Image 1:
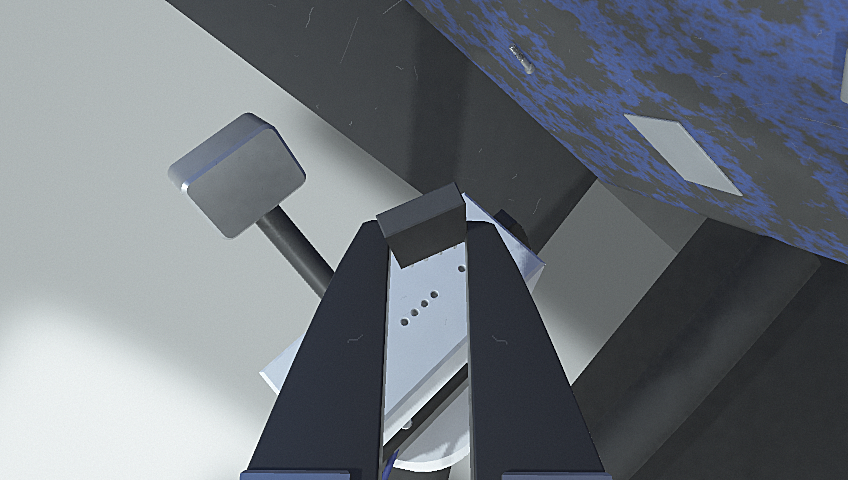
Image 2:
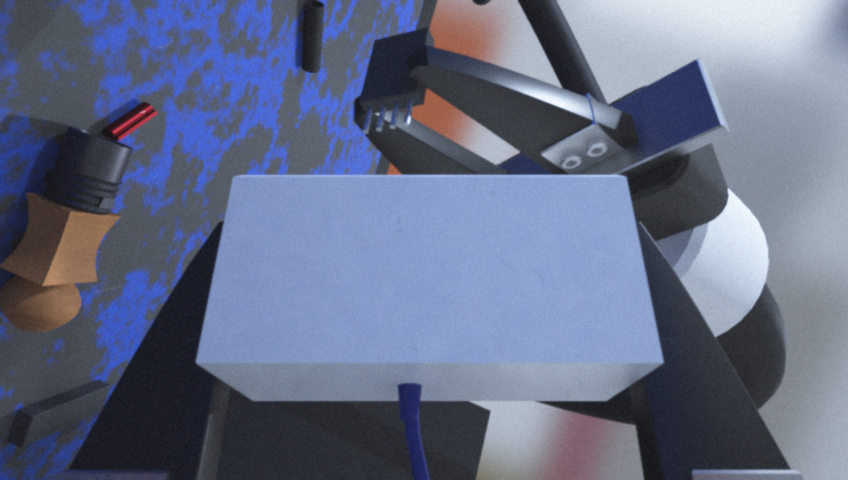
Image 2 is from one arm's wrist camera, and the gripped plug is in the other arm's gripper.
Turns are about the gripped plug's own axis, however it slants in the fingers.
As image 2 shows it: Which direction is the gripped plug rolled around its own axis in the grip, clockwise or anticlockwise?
clockwise
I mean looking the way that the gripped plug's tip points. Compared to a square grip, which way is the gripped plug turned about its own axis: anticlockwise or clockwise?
anticlockwise
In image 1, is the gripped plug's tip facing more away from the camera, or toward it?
away
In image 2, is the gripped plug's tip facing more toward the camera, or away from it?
toward
